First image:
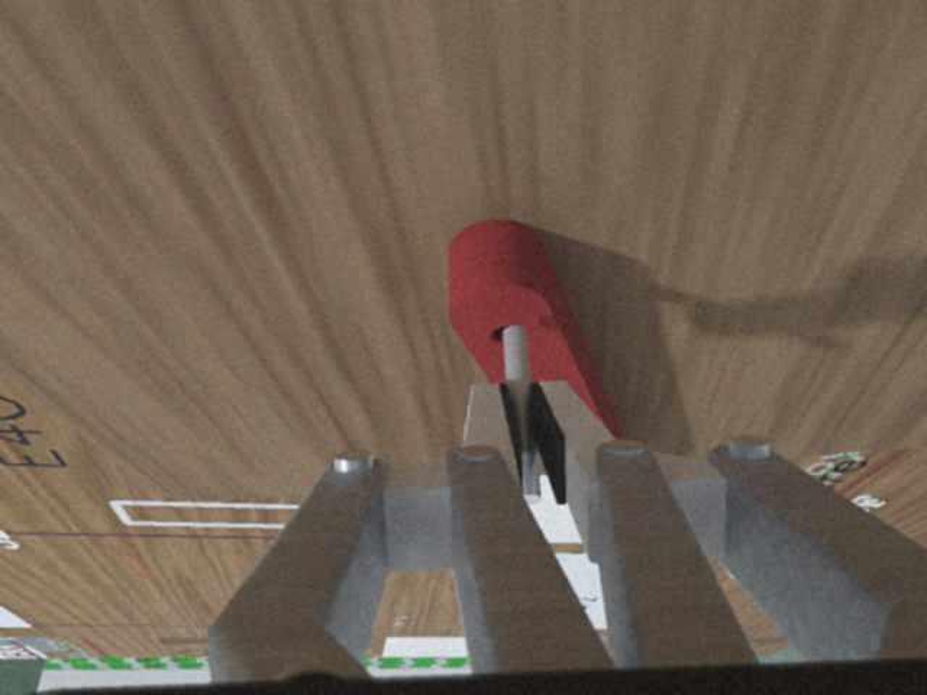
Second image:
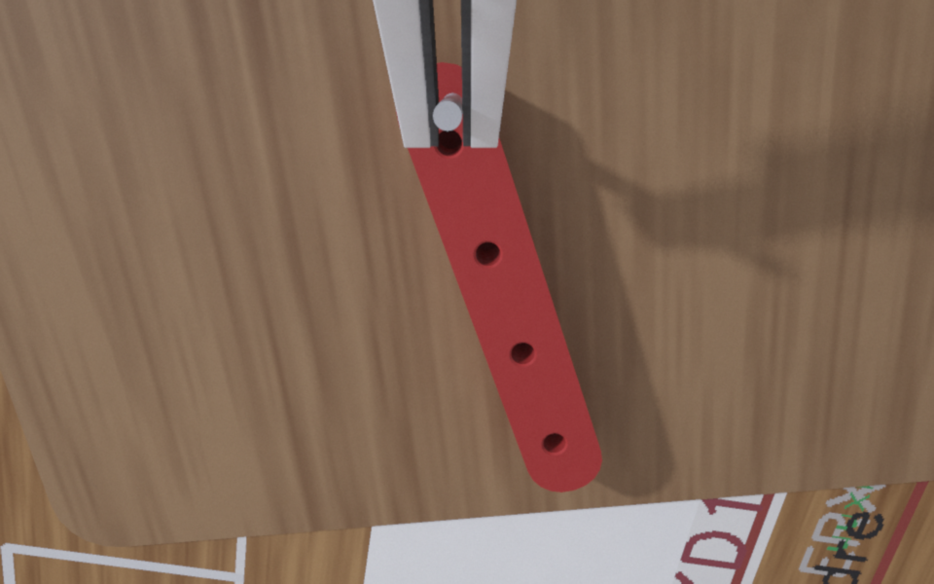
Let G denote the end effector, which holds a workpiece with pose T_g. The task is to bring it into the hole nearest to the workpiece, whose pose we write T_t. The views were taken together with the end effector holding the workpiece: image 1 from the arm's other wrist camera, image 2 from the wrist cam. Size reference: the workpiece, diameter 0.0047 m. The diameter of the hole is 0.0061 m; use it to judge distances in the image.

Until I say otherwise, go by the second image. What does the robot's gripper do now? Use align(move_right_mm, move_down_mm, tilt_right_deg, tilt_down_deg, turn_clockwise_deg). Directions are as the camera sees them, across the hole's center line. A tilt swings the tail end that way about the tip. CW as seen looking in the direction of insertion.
align(-1.1, 8.8, 0, 0, 0)
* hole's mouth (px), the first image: x=506, y=336
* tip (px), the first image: x=514, y=332
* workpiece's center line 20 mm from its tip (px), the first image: x=522, y=421
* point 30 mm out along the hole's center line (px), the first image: x=516, y=465
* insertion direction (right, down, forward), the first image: [-0.03, -0.83, 0.55]
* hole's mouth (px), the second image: x=448, y=143
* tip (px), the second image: x=452, y=104
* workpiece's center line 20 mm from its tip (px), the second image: x=450, y=110
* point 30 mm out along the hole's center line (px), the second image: x=443, y=161
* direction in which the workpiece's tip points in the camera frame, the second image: [0.00, -0.32, 0.95]
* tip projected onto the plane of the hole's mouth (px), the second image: x=453, y=103
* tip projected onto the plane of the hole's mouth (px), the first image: x=513, y=311
